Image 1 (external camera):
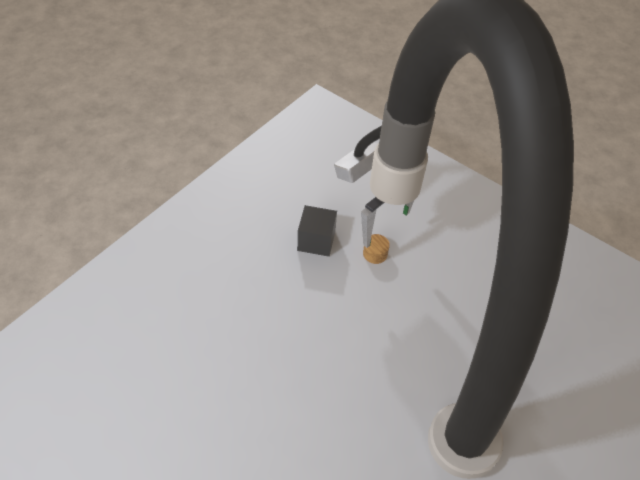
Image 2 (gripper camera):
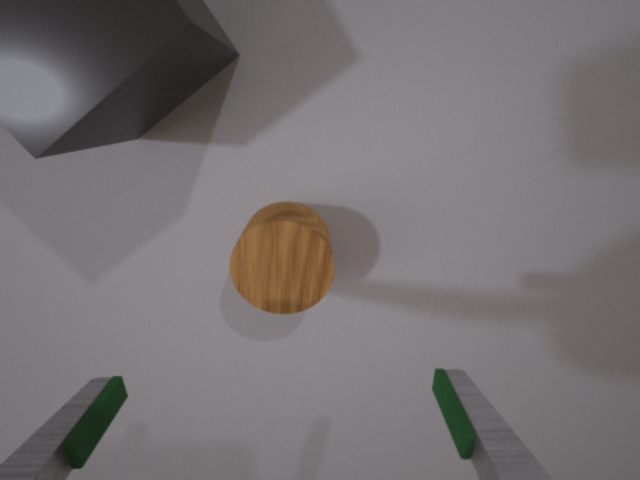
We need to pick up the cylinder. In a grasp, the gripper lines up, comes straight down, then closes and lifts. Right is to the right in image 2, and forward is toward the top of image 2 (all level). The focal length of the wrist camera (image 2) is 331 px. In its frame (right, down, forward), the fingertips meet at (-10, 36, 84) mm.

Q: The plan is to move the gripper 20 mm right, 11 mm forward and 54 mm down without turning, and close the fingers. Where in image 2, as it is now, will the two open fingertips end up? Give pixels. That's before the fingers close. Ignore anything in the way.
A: (244, 256) and (442, 252)

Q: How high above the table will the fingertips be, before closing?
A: 13 mm

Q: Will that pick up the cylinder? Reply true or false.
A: false
